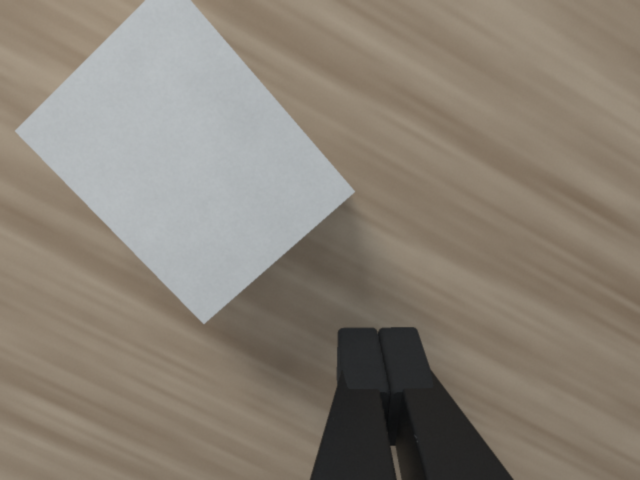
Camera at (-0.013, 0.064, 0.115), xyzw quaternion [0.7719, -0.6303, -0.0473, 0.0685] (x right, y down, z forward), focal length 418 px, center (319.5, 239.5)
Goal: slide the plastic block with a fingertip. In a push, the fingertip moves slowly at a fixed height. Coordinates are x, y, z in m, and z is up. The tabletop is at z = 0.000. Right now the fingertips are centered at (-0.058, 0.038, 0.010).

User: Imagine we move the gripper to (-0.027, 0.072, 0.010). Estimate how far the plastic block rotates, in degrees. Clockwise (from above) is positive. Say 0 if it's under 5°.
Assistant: 0

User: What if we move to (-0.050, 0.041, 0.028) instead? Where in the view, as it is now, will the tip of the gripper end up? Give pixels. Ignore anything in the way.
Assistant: (383, 354)

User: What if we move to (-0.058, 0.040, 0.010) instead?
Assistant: (368, 352)

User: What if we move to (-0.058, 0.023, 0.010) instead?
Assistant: (428, 363)
